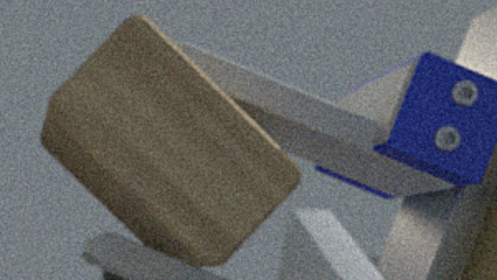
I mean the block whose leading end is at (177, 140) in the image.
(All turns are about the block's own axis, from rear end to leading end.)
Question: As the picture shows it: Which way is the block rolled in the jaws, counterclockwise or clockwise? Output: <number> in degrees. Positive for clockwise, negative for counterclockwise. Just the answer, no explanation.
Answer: 22
